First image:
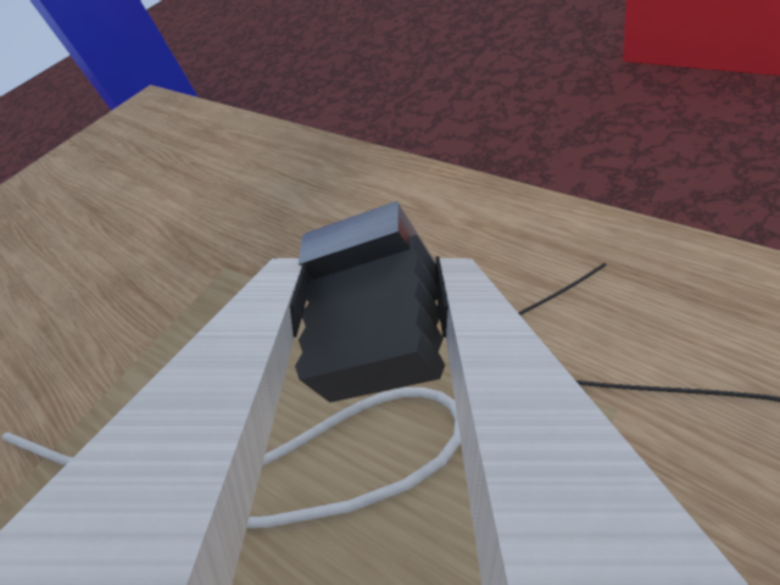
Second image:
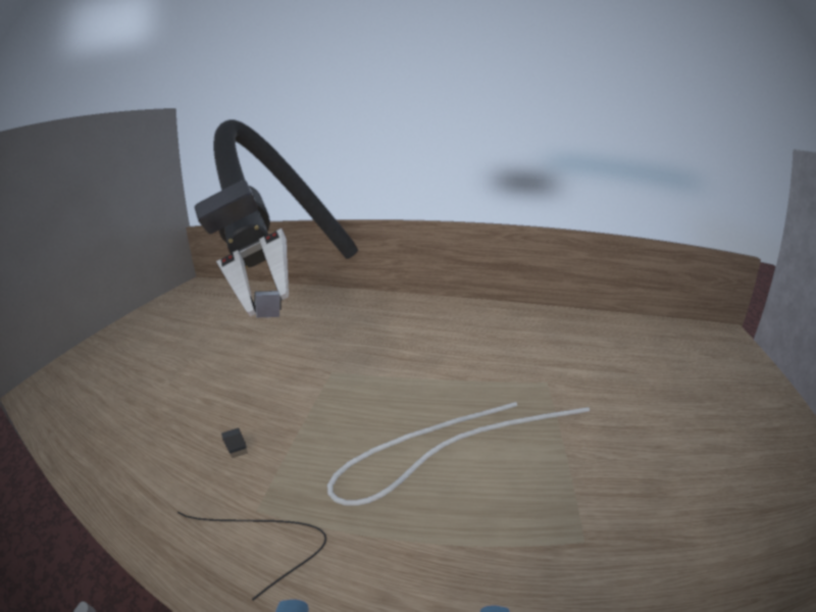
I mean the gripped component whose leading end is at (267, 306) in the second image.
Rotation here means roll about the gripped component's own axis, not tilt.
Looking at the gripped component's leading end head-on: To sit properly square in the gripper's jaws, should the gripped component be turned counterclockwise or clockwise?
counterclockwise

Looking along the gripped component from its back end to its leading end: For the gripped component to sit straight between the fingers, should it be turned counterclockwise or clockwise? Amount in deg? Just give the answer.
25.7° clockwise
